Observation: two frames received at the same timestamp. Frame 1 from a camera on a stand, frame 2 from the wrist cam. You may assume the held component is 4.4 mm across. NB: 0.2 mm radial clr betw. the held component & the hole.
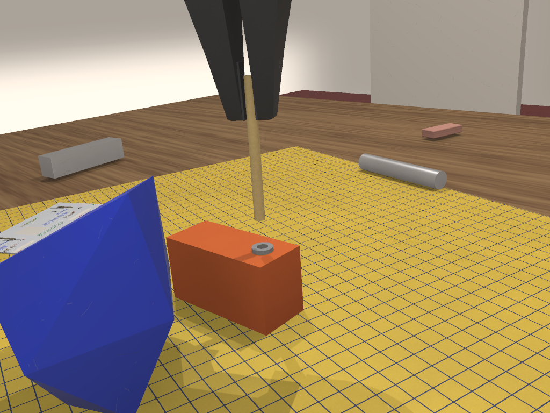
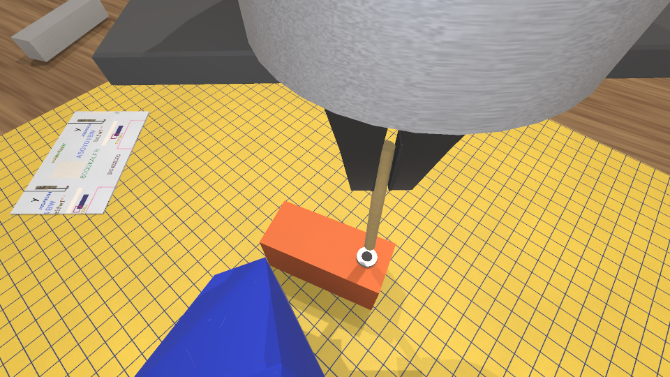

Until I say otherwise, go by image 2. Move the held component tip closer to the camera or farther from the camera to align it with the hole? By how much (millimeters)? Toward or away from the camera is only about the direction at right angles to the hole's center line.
0.0 mm
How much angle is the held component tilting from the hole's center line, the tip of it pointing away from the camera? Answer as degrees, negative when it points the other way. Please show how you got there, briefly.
If it were straight, the held component would be seen about 24° from end-on
It's seen about 28° from end-on
Its rear end leans 28 - 24 = 4° farther from the camera, so its tip points closer to the camera
Final answer: -4
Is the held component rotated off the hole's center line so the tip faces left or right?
right
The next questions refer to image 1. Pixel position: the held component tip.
[259, 219]
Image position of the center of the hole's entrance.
[262, 246]
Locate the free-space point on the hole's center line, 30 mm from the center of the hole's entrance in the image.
[256, 175]
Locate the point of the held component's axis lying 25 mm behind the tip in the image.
[255, 157]
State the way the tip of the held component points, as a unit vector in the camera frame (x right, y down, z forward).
[0.06, 0.97, 0.25]
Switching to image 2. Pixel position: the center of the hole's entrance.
[367, 256]
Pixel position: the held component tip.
[369, 245]
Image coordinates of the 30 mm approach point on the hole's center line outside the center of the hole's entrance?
[375, 225]
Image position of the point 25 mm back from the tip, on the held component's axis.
[375, 211]
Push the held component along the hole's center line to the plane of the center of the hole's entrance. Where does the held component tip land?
[366, 256]
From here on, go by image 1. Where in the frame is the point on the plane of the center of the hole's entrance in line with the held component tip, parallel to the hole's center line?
[262, 246]
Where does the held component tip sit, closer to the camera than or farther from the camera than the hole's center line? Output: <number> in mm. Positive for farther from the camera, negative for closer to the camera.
0.0
